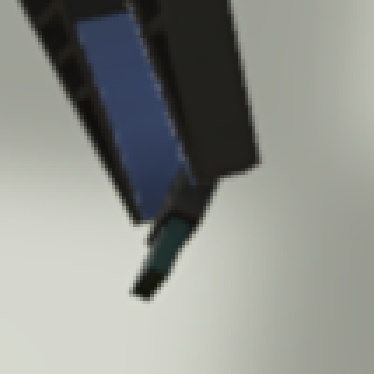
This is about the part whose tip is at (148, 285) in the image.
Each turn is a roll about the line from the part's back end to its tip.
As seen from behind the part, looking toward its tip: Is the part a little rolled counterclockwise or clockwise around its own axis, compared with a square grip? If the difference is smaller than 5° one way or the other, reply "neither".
clockwise
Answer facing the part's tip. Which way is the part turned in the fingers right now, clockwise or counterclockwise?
counterclockwise
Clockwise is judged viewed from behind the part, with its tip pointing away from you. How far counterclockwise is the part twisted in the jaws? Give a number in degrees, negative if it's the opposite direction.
-14
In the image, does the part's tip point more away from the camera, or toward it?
toward
